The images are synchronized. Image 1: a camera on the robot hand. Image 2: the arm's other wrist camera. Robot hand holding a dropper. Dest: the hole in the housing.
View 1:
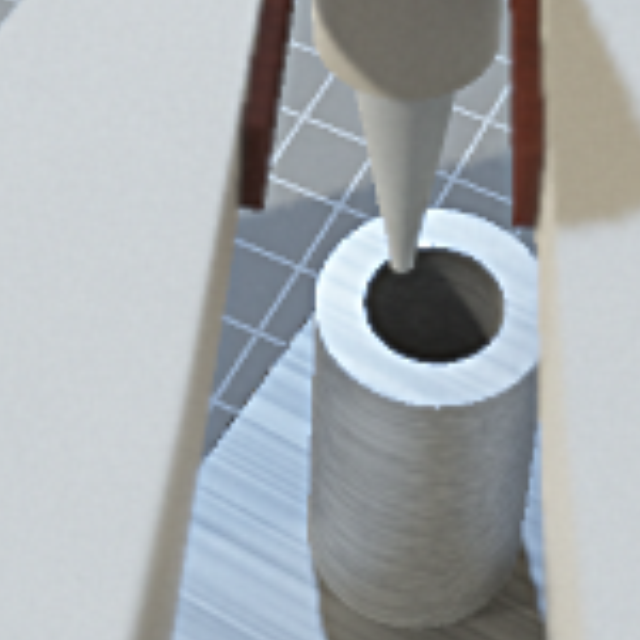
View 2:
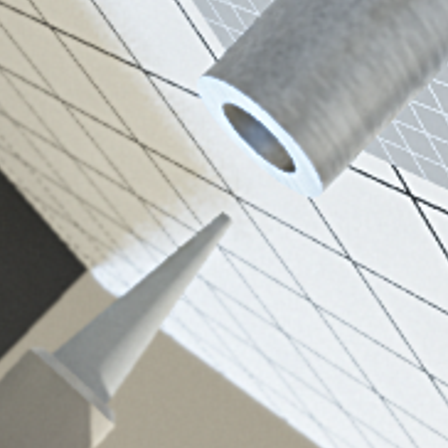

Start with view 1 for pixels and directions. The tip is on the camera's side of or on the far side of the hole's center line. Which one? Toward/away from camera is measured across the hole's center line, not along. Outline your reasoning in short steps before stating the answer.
View 1: tip at x=402, y=263, hole at x=434, y=304
View 2: tip at x=227, y=217, hole at x=258, y=138
Let g be the gap along the axis, d the offset away from view 1's camera, and s the offset to the right in view 1
s ≈ -2.5 mm
In view 1 it looks 2.5 mm out along the axis: 0.59 g + 0.81 d + 0.01 s = 2.5
In view 2 it looks 7.6 mm out along the axis: 0.97 g + 0.24 d - 0.07 s = 7.6
Solving: g = 8.4 mm, d = -3.0 mm
So: camera's side
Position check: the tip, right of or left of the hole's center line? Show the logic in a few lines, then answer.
Tip at x=402, y=263, hole at x=434, y=304
Gap along the axis ≈ 8.4 mm
Pushed straight in, it lands at x=396, y=335
Its miss has a component of 35.0 px left
Scale that way ≈ 14.02 px/mm
Offset = 35.0 / 14.02 = 2.5 mm
So: left
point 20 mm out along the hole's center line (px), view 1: x=450, y=122
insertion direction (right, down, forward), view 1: [-0.05, 0.75, 0.66]
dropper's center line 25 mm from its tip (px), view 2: x=59, y=400
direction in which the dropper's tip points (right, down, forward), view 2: [0.67, -0.74, -0.05]
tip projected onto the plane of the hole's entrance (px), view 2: x=285, y=156
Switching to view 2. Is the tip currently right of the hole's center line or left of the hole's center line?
right
